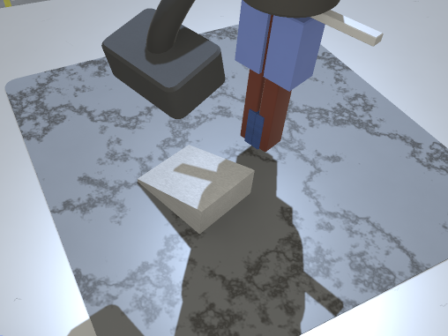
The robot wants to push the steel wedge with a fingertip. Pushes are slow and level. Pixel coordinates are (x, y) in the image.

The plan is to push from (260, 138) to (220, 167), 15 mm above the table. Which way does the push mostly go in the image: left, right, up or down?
left

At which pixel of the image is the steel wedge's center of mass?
(202, 186)

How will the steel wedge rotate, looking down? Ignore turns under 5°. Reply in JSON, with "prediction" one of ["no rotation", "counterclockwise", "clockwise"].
{"prediction": "no rotation"}
